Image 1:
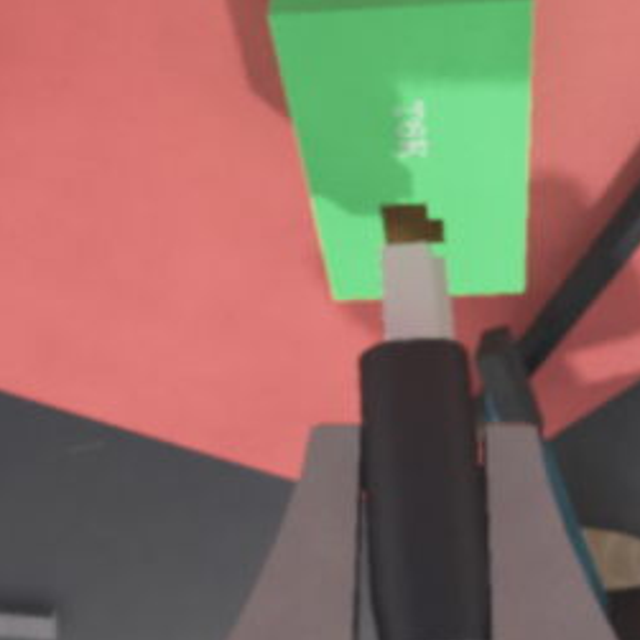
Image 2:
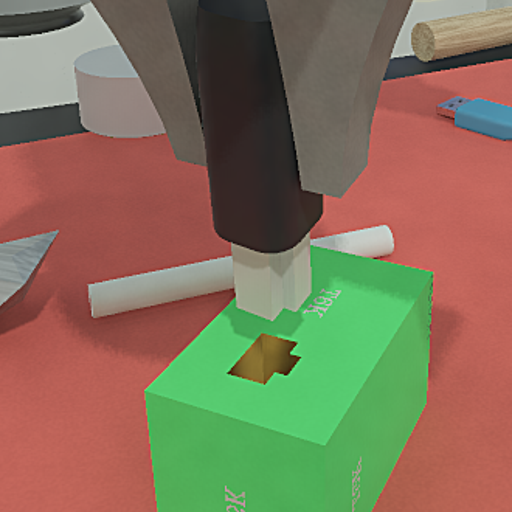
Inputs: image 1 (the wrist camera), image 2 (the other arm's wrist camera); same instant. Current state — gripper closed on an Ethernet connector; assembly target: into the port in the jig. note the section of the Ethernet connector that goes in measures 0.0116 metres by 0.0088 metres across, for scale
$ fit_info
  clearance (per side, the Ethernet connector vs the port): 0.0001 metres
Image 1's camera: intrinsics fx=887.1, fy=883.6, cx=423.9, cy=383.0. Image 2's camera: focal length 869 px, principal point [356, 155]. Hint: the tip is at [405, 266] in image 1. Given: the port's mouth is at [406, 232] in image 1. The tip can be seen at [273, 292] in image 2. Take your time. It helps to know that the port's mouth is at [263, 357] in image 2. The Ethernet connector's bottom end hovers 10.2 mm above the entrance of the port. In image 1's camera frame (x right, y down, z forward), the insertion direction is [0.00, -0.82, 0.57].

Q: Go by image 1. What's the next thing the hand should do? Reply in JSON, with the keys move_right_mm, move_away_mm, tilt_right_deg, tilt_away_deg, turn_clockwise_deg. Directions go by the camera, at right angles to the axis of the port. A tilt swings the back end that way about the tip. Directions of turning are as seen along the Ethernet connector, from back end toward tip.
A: {"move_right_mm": 0.2, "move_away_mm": 3.9, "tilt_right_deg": -5, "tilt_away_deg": -9, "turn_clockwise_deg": -4}
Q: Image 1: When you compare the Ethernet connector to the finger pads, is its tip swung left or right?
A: Left
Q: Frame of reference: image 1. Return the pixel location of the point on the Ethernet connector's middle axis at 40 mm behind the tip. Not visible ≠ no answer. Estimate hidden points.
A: [428, 553]
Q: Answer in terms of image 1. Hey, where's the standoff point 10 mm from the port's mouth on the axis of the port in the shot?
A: [405, 284]
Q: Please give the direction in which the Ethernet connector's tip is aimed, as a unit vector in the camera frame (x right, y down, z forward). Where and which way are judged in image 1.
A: [-0.08, -0.90, 0.42]
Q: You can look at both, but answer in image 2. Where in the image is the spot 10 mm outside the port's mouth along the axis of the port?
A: [261, 305]
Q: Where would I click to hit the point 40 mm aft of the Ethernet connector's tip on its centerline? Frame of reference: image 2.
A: [260, 74]
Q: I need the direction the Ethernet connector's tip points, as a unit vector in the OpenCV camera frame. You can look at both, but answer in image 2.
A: [-0.01, 0.82, 0.57]
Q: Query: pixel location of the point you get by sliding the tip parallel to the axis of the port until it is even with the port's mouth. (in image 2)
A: [275, 344]
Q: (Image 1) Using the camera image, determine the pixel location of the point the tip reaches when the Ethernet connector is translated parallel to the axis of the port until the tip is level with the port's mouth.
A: [406, 213]
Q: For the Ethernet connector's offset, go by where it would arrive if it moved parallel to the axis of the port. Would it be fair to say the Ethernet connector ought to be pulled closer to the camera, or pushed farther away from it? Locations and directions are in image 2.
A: pulled
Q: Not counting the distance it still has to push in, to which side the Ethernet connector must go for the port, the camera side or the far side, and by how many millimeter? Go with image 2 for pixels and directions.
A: To the camera side, 3.3 mm.
